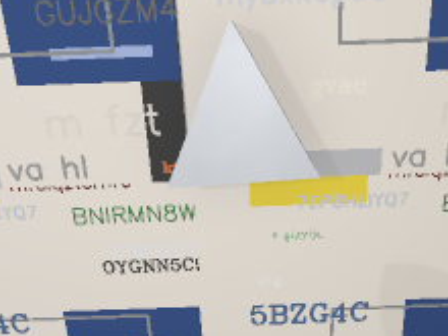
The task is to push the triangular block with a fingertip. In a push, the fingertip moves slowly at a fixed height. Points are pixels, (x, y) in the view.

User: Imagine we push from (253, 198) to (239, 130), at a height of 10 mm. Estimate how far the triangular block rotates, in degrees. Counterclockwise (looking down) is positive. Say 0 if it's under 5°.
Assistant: 0
